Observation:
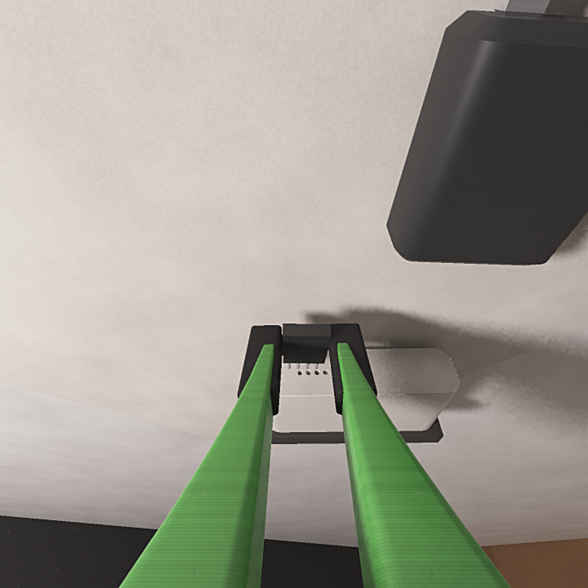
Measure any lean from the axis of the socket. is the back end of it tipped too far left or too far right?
right
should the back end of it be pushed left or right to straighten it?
left
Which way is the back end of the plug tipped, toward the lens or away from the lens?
Toward the lens
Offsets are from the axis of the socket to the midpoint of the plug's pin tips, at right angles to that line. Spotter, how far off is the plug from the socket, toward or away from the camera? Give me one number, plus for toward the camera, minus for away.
+1.7 mm
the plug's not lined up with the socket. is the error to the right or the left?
to the left
